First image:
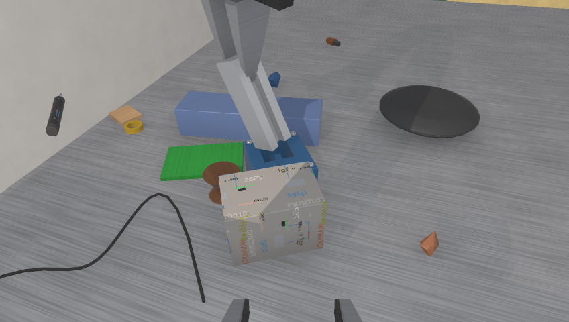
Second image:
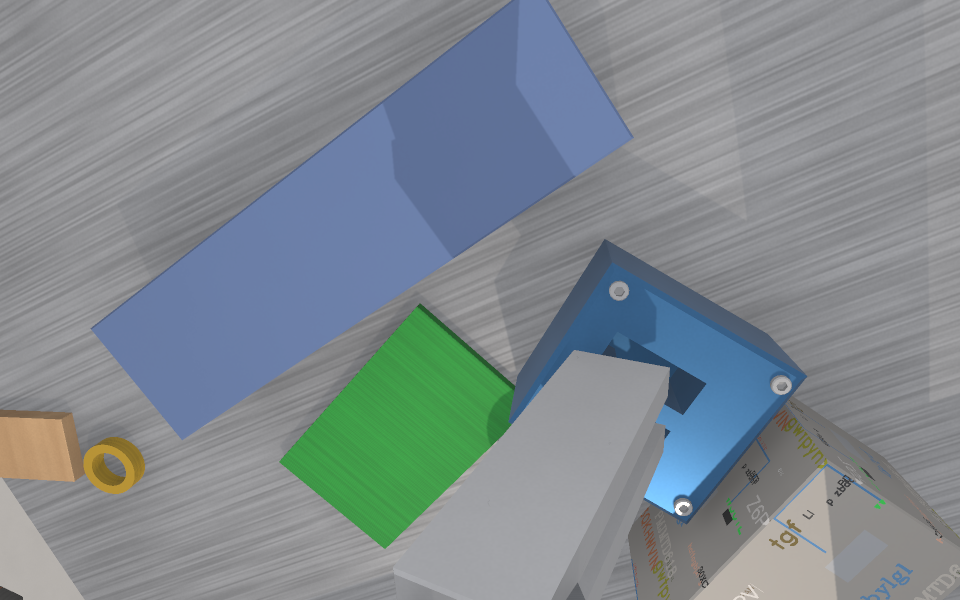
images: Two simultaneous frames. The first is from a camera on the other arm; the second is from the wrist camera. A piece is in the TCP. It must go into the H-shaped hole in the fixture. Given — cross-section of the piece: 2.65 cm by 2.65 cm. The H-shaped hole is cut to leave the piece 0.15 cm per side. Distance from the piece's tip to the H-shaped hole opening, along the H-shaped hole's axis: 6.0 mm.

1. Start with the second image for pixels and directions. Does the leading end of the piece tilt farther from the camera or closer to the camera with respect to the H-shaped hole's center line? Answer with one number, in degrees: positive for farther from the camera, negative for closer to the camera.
-2
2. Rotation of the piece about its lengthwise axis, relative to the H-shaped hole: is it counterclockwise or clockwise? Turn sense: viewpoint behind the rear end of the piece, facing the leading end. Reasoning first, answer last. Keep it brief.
Across its leading end, its midline runs from x=576, y=390 to x=664, y=409
Matched to the H-shaped hole, that would run from x=582, y=372 to x=657, y=427
So it's rolled about 30° counterclockwise
Answer: Counterclockwise
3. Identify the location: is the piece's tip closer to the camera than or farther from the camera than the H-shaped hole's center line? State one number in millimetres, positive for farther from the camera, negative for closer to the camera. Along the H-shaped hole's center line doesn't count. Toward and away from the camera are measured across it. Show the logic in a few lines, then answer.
The second image: leading end at x=619, y=399, H-shaped hole at x=633, y=398
The first image: leading end at x=273, y=142, H-shaped hole at x=275, y=150
Let g be the gap along the axis, d the offset away from the second image's camera, and s the offset to the right in the second image
s ≈ -3.9 mm
In the second image it looks -0.4 mm out along the axis: 0.42 g + 0.91 d + 0.02 s = -0.4
In the first image it looks 7.7 mm out along the axis: 0.79 g - 0.52 d - 0.33 s = 7.7
Solving: g = 6.0 mm, d = -3.1 mm
Answer: -3.1
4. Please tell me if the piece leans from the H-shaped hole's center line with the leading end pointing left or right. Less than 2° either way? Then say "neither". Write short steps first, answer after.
Leading end at x=619, y=399
50 mm back along its center line: x=552, y=510
If it were straight, that would be at x=638, y=502
The difference has a component of 87.7 px left
At about 4.77 px/mm, that's 87.7 / 4.77 = 18.4 mm
Its rear end leans asin(18.4 / 50) = 22° that way, so its leading end points right
Answer: Right
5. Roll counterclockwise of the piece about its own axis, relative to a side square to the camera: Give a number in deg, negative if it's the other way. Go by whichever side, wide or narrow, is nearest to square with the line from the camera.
24
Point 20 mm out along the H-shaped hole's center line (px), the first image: x=274, y=133
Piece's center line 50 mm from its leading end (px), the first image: x=253, y=96
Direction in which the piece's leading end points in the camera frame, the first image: [0.35, 0.82, 0.46]
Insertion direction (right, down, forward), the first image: [0.02, 0.78, 0.63]
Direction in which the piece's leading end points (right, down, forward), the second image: [0.47, -0.35, 0.81]
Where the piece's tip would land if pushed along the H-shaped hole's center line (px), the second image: x=617, y=390
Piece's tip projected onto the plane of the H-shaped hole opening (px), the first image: x=273, y=147
